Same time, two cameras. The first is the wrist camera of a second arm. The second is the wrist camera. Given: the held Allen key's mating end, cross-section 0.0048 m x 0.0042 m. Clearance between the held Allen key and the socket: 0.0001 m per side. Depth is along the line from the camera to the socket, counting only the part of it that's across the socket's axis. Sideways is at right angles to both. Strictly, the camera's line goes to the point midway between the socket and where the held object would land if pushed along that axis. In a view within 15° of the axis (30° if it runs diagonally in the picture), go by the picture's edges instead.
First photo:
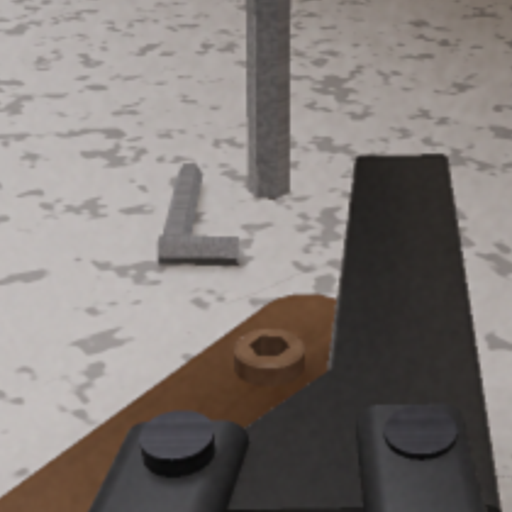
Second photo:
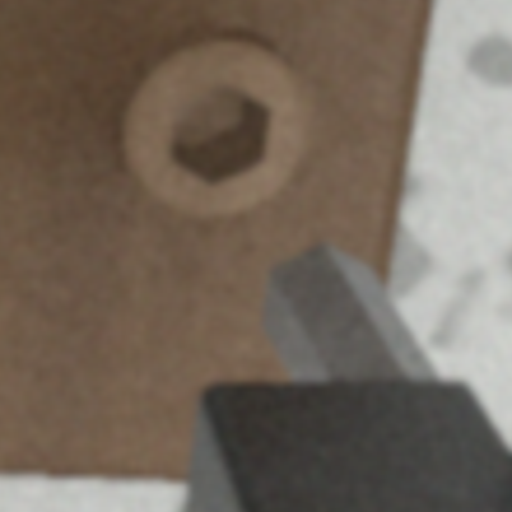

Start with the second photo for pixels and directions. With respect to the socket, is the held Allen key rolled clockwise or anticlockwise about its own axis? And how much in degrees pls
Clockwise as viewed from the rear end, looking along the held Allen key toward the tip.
anticlockwise, 2°
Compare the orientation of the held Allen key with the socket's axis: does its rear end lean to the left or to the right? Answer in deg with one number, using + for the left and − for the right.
0
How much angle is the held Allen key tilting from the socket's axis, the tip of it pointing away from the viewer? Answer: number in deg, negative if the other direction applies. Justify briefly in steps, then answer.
Tip at [314, 293]
10 mm back along its center line: [381, 406]
If it were straight, that would be at [369, 387]
The difference has a component of 22.7 px away from the viewer
At about 23.73 px/mm, that's 22.7 / 23.73 = 1.0 mm
Its rear end leans asin(1.0 / 10) = 6° that way, so its tip points toward the viewer
Final answer: -6
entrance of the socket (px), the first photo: [269, 345]
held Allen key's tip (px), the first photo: [268, 193]
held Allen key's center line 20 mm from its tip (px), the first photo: [268, 19]
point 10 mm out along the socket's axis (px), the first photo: [269, 274]
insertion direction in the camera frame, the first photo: [-0.05, 0.89, 0.45]
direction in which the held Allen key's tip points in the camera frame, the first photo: [-0.04, 0.93, 0.37]
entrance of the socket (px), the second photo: [219, 134]
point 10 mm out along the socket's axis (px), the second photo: [262, 206]
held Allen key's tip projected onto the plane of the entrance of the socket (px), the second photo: [219, 134]
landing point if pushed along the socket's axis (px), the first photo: [269, 345]
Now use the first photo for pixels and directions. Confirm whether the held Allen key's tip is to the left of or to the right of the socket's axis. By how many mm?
0.0 mm
